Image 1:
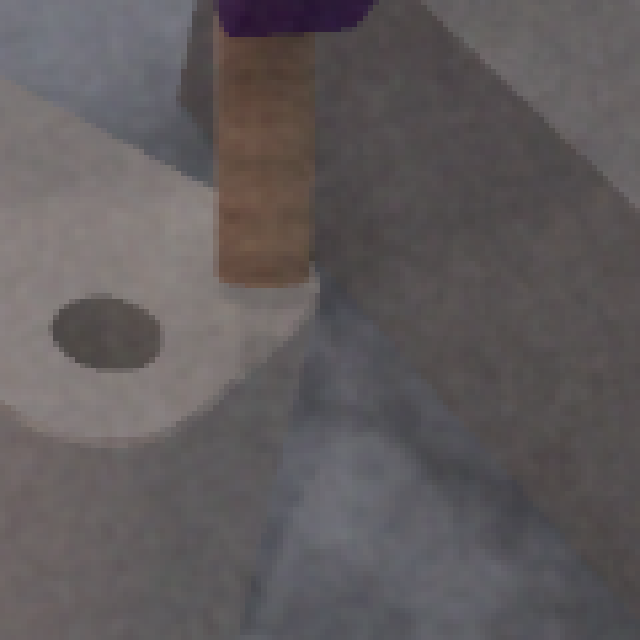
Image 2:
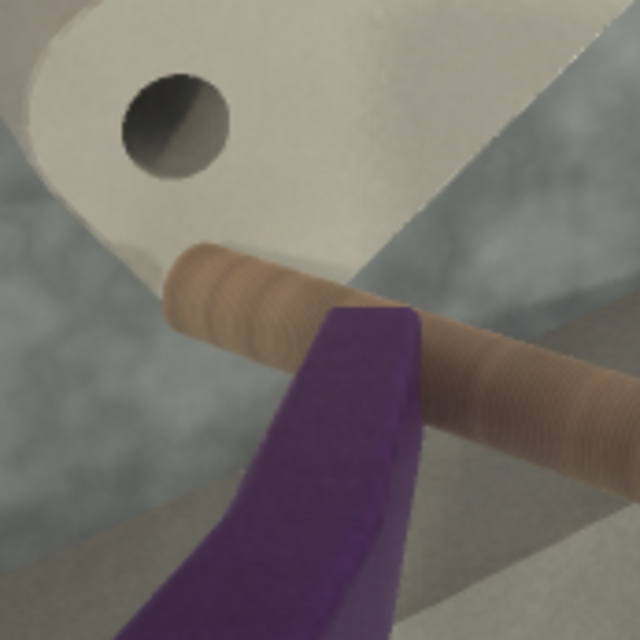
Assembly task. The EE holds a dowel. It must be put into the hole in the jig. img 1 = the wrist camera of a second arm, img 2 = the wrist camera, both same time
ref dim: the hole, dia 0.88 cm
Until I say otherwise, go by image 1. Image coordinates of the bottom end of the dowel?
(263, 275)
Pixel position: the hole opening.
(107, 333)
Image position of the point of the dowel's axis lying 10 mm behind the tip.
(264, 150)
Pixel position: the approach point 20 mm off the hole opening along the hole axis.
(142, 132)
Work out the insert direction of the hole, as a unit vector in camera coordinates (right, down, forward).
[-0.05, 0.77, 0.64]
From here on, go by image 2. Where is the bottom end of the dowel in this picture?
(197, 288)
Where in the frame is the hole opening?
(176, 127)
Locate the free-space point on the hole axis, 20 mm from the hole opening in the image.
(247, 200)
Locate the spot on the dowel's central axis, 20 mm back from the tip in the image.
(384, 352)
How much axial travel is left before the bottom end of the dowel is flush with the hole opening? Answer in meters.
0.005 m
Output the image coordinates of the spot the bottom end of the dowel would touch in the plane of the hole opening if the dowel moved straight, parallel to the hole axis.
(183, 269)
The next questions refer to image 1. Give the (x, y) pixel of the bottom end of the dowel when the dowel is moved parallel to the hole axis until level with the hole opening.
(254, 319)
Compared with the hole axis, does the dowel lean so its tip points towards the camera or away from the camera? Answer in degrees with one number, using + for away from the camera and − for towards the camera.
-25
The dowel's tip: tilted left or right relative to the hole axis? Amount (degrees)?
10° right
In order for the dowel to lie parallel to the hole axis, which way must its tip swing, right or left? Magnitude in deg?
10° left
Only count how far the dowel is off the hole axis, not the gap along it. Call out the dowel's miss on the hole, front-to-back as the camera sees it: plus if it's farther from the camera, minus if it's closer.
+5 mm
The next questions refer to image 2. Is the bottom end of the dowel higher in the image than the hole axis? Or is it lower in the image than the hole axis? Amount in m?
0.012 m lower
